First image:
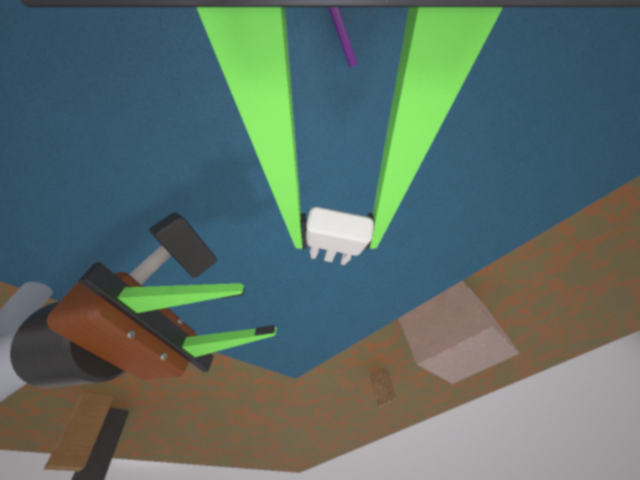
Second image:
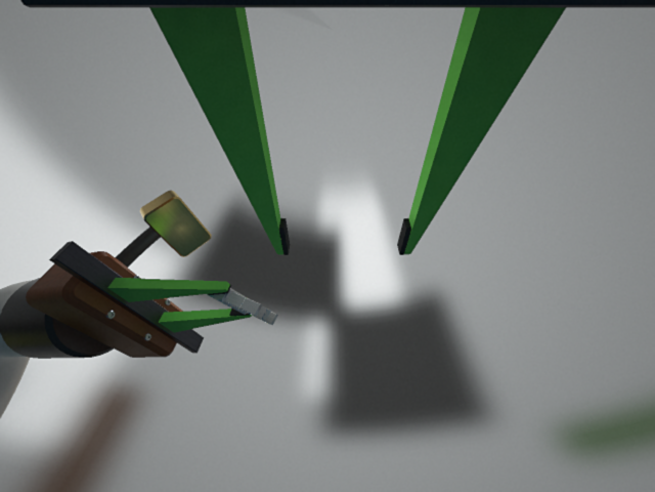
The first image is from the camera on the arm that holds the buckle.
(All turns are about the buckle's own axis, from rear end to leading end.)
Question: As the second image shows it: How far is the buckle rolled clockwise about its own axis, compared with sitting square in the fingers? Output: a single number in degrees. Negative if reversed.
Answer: -11

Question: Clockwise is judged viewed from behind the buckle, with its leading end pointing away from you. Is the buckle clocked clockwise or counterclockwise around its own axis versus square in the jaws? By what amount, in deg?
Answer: Clockwise, 11°

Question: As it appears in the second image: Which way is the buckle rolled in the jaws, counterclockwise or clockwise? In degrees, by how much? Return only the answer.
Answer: Counterclockwise, 11°

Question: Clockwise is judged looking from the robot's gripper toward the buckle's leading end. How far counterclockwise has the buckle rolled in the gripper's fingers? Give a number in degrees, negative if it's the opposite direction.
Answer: -11
